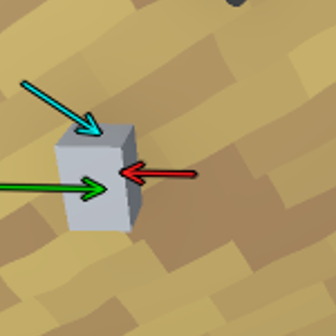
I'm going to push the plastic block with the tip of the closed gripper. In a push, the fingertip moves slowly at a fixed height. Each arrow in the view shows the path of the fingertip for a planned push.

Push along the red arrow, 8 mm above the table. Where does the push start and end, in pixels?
From (193, 174) to (123, 172)

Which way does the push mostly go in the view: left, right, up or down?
left

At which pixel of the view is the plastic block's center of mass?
(101, 177)

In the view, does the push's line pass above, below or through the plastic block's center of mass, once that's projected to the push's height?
Through it

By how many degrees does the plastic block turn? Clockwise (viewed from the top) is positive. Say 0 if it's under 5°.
0
